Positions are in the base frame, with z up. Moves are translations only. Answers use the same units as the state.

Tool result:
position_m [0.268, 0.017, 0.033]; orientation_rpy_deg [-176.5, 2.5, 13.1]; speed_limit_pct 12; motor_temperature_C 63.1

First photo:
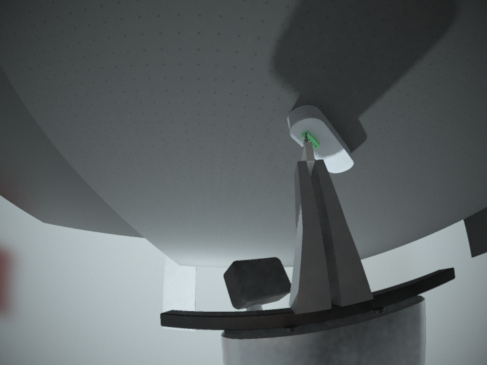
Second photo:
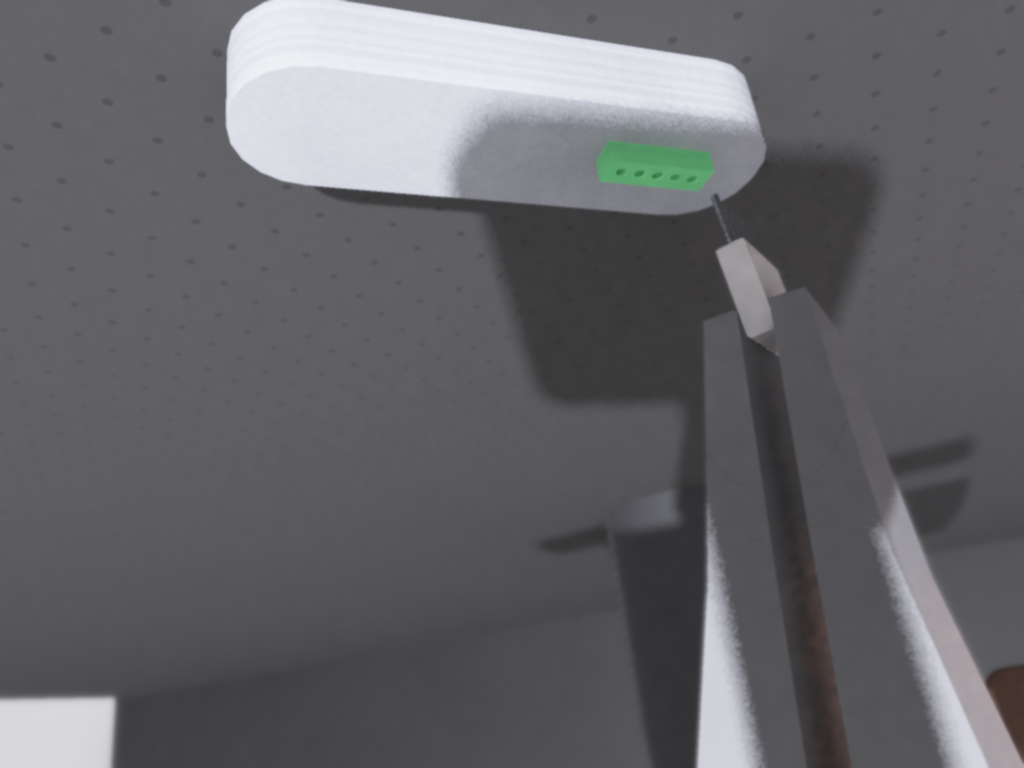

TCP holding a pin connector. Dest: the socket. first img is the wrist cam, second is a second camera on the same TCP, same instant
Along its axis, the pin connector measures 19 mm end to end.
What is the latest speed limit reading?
12%
